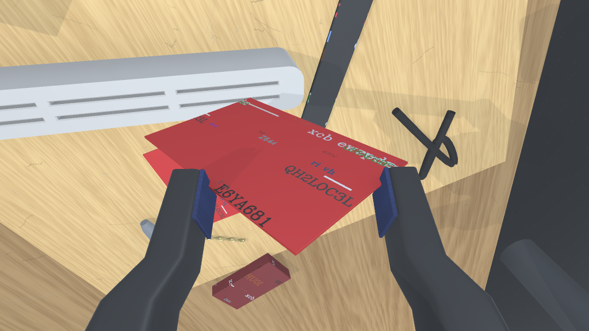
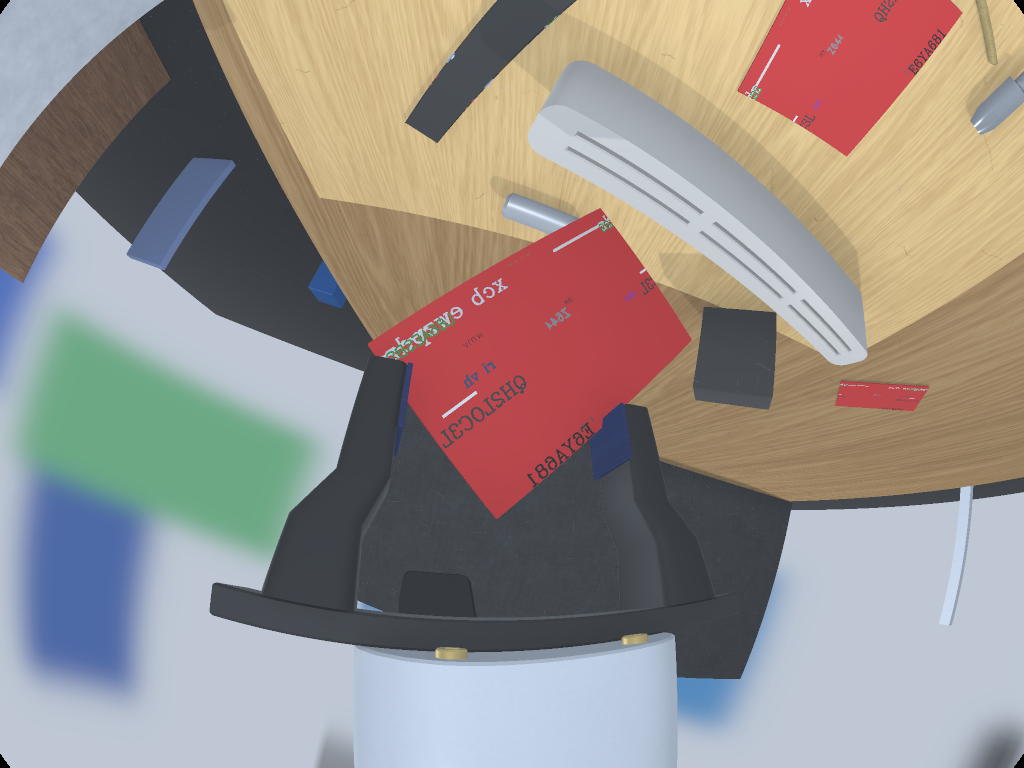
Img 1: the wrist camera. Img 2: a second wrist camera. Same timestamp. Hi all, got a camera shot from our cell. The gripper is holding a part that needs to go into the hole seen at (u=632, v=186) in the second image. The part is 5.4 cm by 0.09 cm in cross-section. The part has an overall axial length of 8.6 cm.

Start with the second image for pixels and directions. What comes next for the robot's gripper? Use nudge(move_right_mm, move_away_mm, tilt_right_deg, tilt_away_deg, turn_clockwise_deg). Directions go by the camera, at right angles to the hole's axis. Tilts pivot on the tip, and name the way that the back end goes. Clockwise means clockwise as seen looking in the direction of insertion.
nudge(-11.2, -7.1, 29, 15, 0)
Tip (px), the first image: [202, 115]
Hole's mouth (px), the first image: [228, 87]
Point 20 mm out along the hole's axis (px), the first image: [230, 102]
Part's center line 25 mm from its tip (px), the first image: [235, 133]
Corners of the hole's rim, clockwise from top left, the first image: [177, 90], [276, 81], [277, 84], [178, 93]
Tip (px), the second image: [648, 273]
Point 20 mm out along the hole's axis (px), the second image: [624, 223]
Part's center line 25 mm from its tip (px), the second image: [600, 308]
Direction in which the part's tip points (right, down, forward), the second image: [0.75, -0.57, 0.33]
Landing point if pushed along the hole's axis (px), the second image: [659, 206]
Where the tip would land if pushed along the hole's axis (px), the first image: [203, 88]
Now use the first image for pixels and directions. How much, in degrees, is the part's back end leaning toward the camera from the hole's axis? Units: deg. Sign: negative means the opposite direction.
6
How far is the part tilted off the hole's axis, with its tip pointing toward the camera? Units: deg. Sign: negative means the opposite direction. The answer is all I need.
-6
